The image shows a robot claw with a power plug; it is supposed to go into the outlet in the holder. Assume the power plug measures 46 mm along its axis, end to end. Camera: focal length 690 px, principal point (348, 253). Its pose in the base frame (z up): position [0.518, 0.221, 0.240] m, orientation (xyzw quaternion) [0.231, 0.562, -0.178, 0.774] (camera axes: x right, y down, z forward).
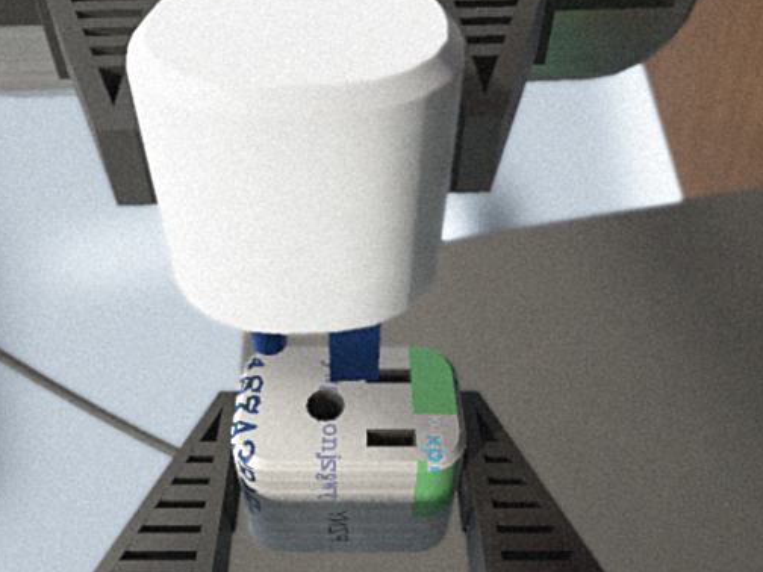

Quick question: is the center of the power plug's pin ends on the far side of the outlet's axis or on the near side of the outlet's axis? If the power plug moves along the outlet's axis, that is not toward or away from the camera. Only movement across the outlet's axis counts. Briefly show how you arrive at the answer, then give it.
Tip at (313, 342), outlet at (359, 405)
Gap along the axis ≈ 25.9 mm
Pushed straight in, it lands at (319, 447)
Its miss has a component of 41.2 px to the near side
Scale that way ≈ 5.15 px/mm
Offset = 41.2 / 5.15 = 8.0 mm
Answer: near side
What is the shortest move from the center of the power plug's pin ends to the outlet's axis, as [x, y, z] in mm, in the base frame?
[3.9, -8.0, -5.6]
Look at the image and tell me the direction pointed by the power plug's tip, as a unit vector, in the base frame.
[0.92, 0.24, 0.29]
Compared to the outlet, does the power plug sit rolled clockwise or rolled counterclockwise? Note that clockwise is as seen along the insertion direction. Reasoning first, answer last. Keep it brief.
Across its tip, its midline runs from (253, 345) to (373, 340)
Matched to the outlet, that would run from (253, 342) to (373, 342)
So it's rolled about 4° counterclockwise
Answer: counterclockwise
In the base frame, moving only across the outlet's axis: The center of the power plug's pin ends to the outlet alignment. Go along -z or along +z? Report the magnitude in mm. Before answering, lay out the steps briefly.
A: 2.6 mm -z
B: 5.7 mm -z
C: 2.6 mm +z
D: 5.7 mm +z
Move right ≈ 6.9 mm, along [0.31, -0.04, -0.95]
Move to the far side ≈ 8.0 mm, along [0.22, -0.97, 0.11]
z: 6.9 × -0.95 + 8.0 × 0.11 = -5.7 mm
Answer: B
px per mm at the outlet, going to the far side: 4.9
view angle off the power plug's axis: 41°
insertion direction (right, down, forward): [0.00, 0.74, 0.67]
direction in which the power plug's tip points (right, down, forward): [0.00, 0.74, 0.67]
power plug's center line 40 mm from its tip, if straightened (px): (299, 75)
